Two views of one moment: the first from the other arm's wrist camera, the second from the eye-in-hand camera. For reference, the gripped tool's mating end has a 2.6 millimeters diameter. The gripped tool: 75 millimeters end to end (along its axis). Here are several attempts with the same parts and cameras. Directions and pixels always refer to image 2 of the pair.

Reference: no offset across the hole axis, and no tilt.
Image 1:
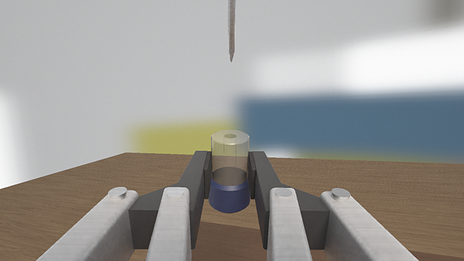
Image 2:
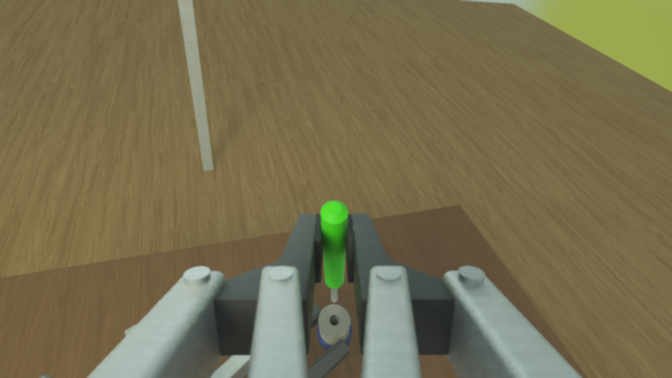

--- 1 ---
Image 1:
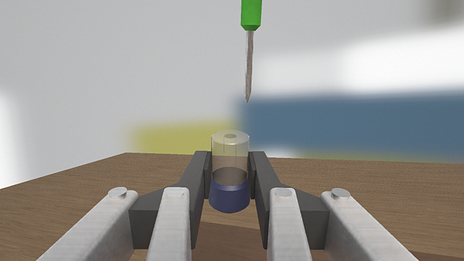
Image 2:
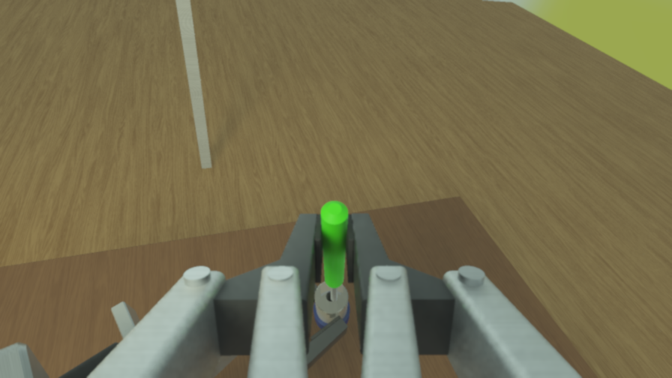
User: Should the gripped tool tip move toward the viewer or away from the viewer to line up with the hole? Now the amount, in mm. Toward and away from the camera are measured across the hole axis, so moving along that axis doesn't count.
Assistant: 7 mm away

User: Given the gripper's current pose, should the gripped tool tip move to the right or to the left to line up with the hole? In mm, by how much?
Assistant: 1 mm left
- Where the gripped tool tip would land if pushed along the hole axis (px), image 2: [334, 311]
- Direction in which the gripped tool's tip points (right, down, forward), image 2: [-0.01, 0.56, 0.83]

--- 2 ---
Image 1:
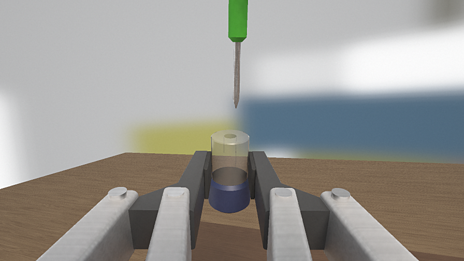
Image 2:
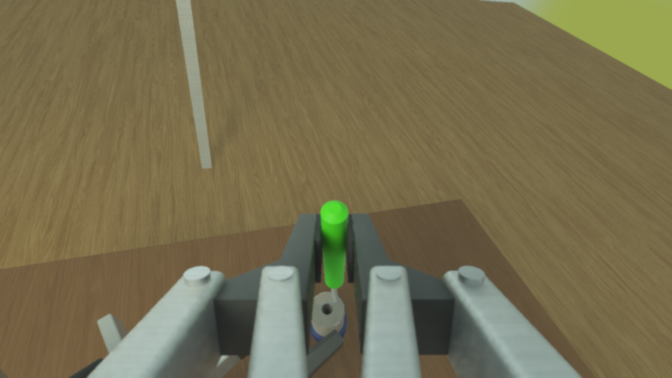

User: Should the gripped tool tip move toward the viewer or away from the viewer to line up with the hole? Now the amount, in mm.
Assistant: 0 mm

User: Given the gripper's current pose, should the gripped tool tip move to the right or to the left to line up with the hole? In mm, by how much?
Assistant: 3 mm left
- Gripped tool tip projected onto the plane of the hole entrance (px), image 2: [334, 309]
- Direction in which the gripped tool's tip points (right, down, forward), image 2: [0.00, 0.57, 0.82]

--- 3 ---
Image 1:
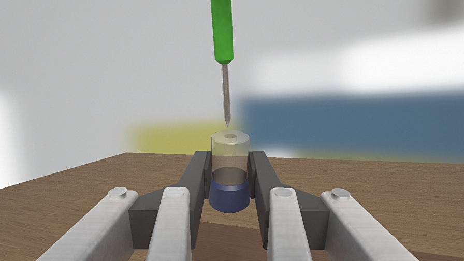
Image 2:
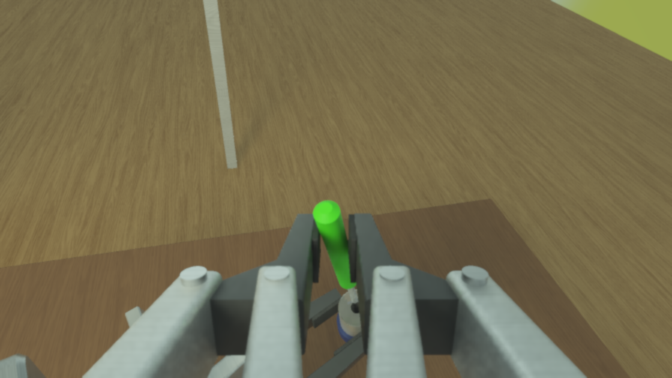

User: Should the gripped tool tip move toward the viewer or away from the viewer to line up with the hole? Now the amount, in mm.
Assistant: 1 mm toward

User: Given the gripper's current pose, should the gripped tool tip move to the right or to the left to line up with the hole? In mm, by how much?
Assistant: 1 mm right
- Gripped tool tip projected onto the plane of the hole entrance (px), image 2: [355, 305]
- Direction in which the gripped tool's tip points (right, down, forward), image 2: [0.14, 0.57, 0.81]
